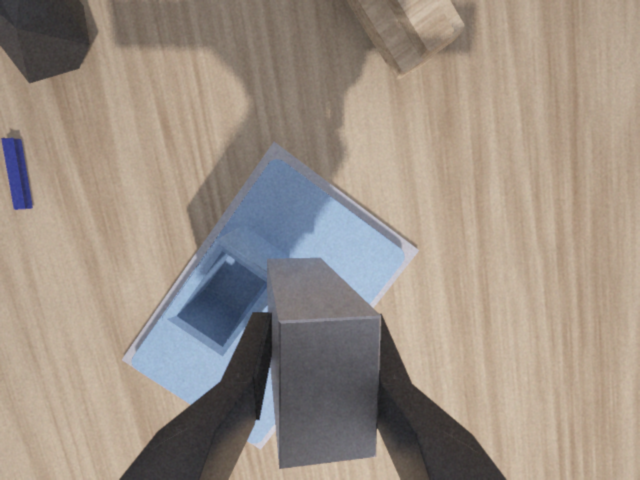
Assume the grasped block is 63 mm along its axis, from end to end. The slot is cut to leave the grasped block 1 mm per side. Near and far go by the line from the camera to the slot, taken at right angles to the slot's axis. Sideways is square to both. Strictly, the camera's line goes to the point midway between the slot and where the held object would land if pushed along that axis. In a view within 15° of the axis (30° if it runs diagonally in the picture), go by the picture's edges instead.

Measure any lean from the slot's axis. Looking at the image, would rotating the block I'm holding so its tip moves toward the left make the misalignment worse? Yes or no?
Yes

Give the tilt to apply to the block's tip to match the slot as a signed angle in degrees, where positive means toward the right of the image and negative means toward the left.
+8°

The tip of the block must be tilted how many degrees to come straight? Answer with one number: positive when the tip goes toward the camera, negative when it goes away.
+7°

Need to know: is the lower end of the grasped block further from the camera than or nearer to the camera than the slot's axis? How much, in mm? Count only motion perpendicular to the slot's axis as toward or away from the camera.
nearer, 14.8 mm

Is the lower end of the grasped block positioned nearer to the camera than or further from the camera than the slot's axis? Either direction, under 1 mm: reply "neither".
nearer

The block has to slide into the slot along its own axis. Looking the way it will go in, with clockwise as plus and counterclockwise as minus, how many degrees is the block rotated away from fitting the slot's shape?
-36°

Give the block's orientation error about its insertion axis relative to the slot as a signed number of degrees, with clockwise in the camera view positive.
-36°
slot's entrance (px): (221, 301)
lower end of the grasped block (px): (293, 297)
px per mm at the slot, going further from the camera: 2.6
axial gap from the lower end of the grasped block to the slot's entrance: 2.2 mm
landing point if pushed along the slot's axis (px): (294, 295)
